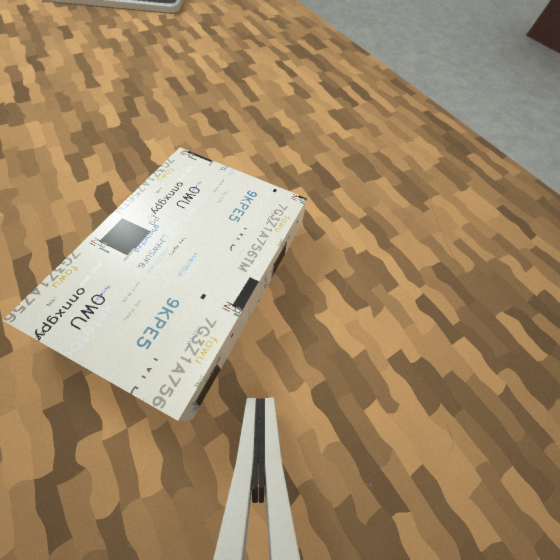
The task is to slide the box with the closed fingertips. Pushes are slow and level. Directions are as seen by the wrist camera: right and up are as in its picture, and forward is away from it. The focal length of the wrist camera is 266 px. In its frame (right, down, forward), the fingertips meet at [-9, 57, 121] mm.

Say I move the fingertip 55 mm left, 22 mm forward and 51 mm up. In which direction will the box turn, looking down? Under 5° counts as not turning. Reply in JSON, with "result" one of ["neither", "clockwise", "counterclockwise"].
{"result": "clockwise"}

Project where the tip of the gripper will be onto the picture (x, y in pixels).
[161, 290]

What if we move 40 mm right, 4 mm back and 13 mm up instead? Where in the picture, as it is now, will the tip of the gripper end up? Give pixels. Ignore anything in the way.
[350, 378]

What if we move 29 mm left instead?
[197, 405]

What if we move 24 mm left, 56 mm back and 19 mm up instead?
[143, 436]

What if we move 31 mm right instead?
[327, 405]

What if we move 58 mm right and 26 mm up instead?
[387, 347]
